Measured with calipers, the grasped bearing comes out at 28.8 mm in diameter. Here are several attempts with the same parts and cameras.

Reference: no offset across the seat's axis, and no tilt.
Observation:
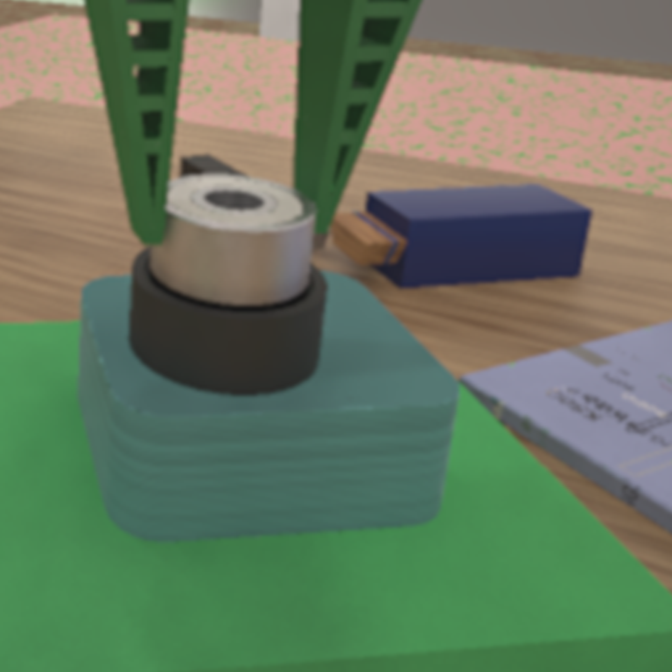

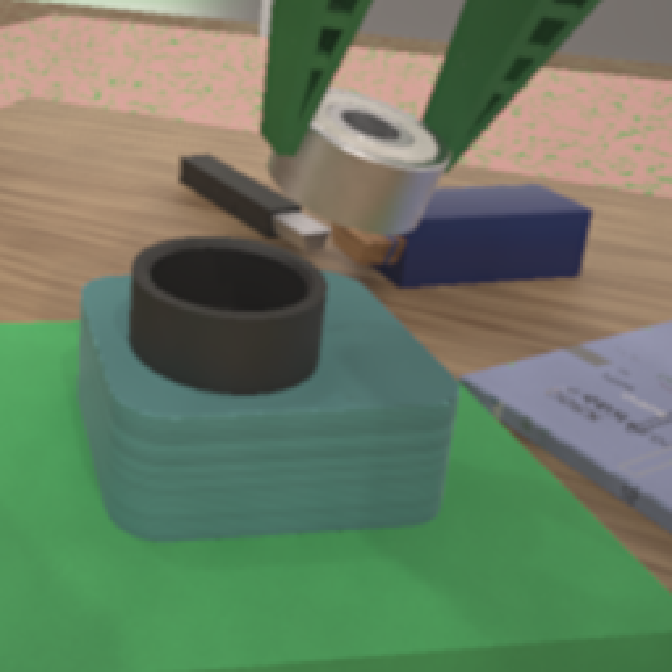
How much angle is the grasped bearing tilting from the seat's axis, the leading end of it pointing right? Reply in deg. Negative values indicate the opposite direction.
-14
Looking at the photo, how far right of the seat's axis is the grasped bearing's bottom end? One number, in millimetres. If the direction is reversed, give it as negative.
+19
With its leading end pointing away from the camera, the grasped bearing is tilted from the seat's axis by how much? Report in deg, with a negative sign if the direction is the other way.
+8

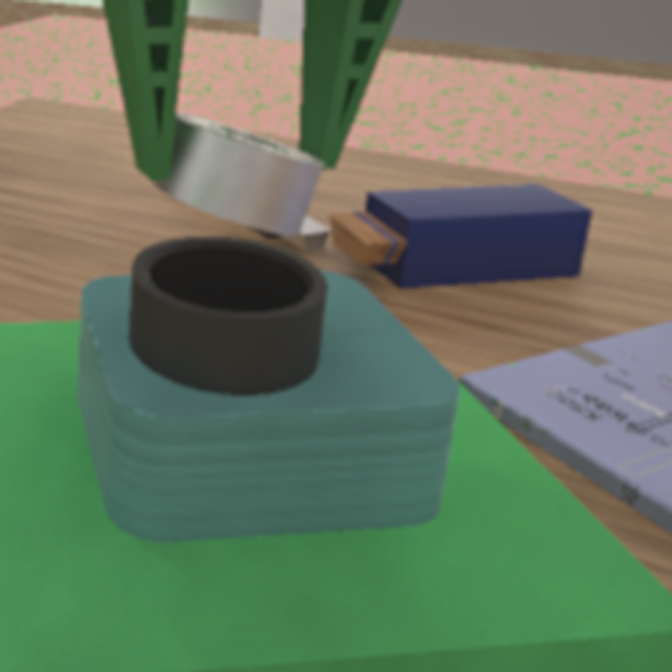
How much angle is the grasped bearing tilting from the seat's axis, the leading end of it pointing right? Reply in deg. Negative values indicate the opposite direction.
-14
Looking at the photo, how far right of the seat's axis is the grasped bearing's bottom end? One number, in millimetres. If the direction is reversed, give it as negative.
-2
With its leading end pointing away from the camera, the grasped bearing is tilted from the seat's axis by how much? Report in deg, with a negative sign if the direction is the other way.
-11

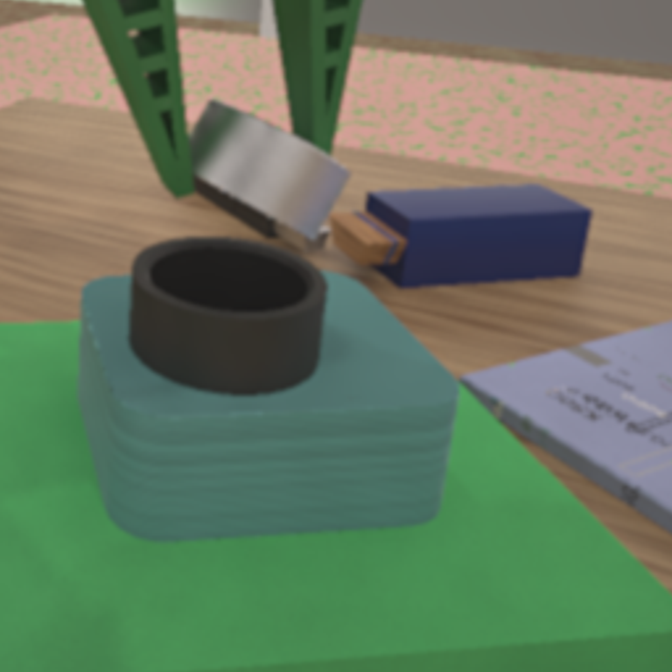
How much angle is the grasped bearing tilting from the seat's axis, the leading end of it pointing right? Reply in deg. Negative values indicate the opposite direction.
-24
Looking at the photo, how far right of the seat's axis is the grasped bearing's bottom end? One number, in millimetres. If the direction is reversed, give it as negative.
+2
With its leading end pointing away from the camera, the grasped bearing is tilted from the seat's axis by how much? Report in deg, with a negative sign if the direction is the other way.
-20

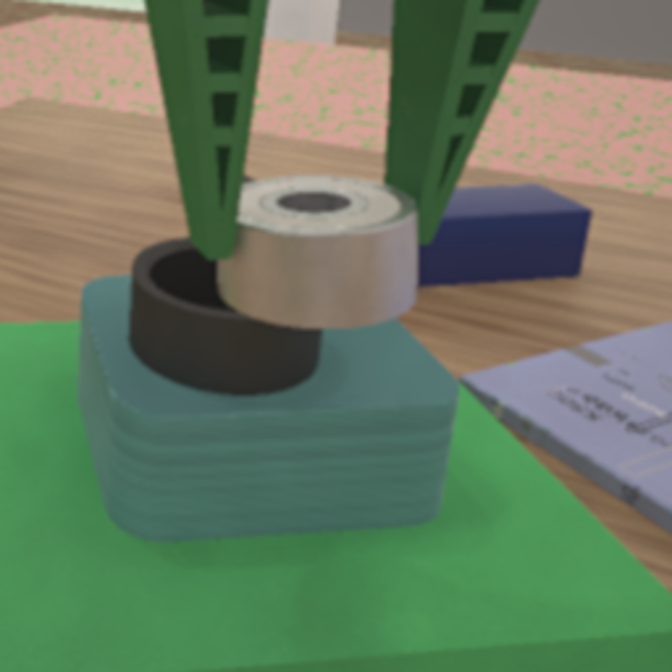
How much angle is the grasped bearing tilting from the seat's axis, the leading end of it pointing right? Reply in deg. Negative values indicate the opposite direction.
+6
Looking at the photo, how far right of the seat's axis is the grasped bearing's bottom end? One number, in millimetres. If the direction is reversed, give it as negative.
+14
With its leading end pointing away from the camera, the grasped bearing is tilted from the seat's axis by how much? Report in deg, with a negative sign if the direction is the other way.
-2

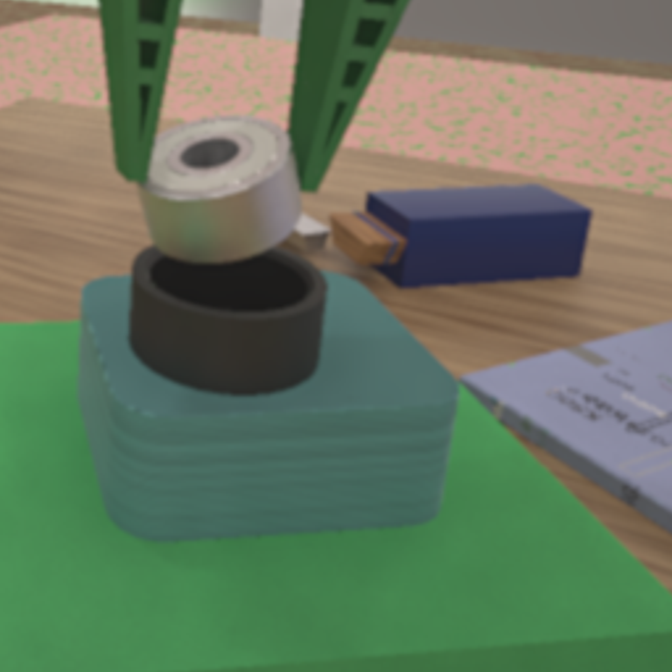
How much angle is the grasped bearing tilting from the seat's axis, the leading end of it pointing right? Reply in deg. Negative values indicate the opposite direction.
+14
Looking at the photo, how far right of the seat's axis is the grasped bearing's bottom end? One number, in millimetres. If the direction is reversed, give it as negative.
-2
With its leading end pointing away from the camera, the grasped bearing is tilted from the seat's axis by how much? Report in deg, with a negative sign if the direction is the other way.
+14

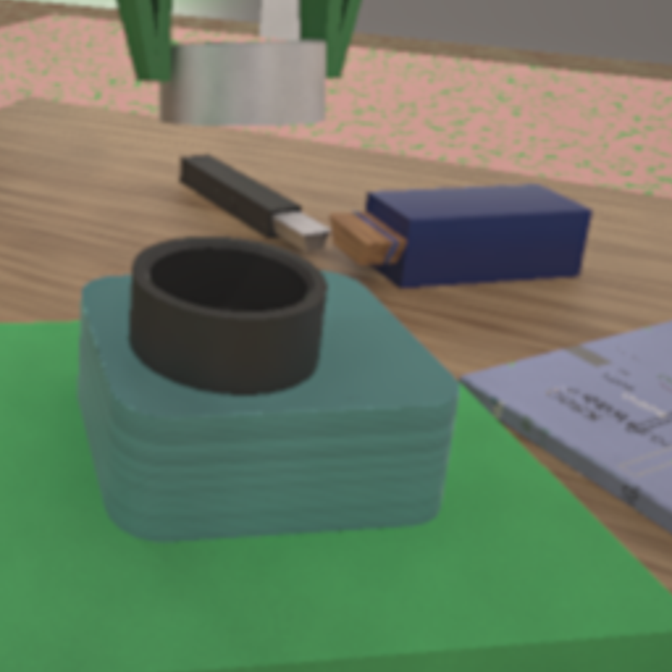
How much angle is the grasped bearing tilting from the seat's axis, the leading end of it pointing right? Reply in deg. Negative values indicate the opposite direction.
+5
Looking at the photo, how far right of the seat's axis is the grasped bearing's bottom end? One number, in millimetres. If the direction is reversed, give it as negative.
0
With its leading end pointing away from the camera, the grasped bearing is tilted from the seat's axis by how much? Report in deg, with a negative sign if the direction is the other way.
-11

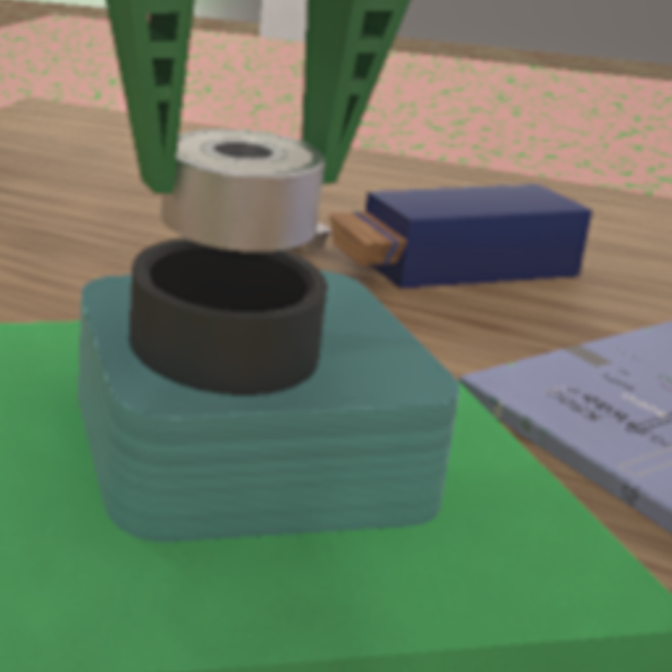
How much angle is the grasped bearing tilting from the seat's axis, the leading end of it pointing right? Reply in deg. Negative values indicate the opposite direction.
0
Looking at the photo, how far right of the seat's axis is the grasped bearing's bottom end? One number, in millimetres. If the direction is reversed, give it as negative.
+1
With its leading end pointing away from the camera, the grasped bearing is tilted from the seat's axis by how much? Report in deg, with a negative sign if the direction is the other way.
0
